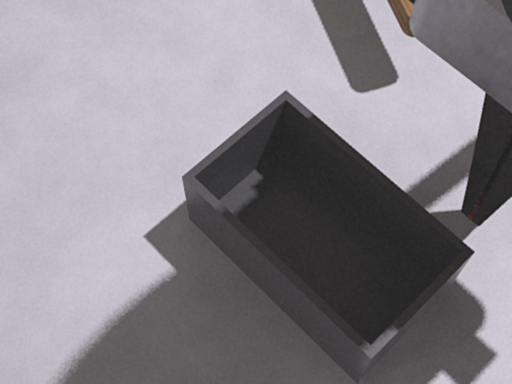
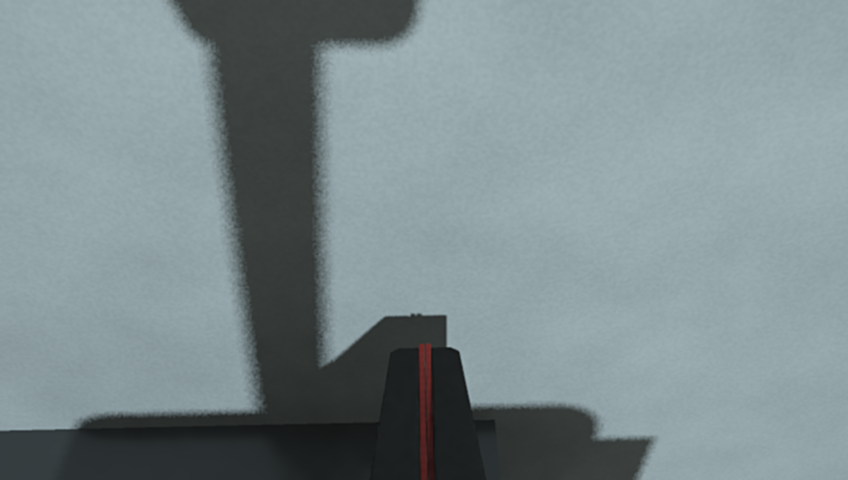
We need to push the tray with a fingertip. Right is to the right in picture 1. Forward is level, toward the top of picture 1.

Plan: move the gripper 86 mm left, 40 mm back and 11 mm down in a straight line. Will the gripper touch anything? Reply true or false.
true
